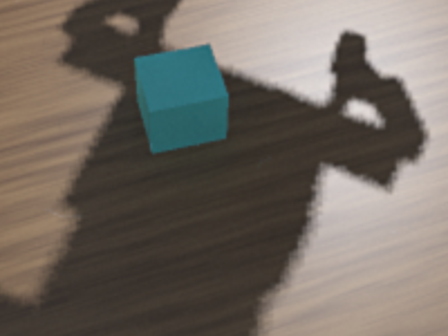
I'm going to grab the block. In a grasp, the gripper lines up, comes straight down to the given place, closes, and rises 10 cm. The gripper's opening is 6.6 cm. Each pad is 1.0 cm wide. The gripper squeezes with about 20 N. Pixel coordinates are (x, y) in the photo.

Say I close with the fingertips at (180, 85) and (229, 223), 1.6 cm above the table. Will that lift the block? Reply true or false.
false
